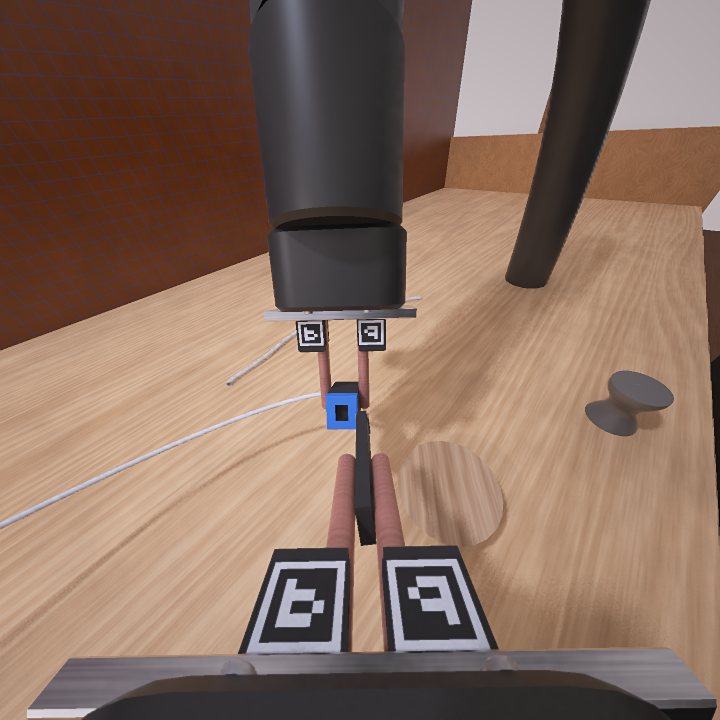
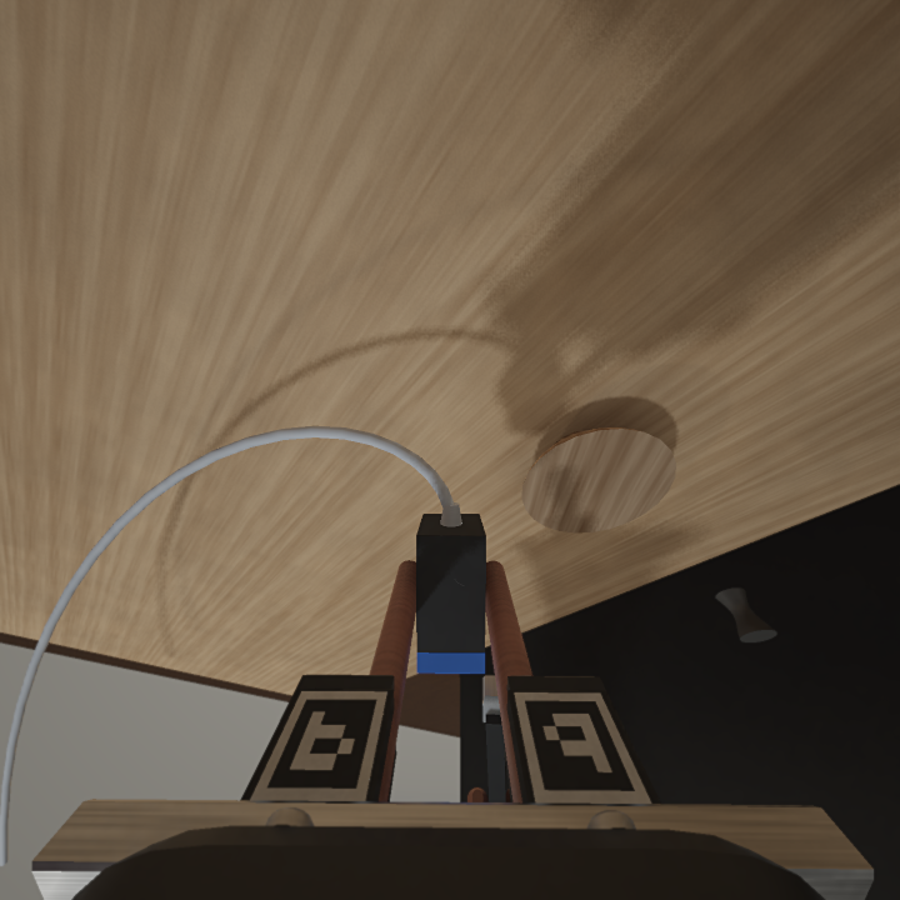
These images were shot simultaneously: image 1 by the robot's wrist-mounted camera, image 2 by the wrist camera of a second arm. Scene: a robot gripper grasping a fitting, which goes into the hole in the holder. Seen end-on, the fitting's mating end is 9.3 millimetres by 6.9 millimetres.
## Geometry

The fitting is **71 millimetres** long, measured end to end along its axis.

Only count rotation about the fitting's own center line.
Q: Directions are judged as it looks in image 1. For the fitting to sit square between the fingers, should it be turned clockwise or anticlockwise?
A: clockwise
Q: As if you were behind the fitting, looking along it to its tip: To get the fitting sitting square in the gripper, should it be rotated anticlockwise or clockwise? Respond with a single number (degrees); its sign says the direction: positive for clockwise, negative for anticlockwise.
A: +6
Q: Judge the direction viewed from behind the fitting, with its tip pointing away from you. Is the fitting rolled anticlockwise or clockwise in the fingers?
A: anticlockwise
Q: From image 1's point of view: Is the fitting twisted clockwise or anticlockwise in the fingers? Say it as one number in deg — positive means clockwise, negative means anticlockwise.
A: -6
